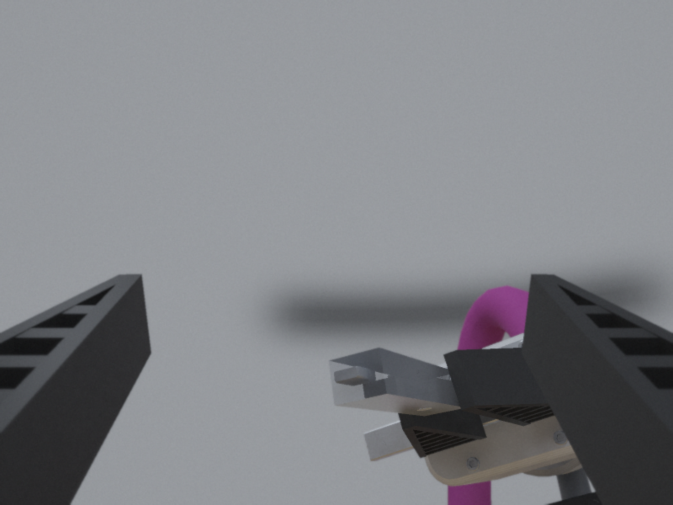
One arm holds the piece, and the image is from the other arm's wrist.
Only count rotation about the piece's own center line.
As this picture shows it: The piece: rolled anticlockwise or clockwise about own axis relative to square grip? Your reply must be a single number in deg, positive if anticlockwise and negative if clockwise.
-7

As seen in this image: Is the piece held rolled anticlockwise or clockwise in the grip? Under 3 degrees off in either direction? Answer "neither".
Clockwise

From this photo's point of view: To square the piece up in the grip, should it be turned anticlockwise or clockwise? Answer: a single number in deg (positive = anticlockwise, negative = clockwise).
+7
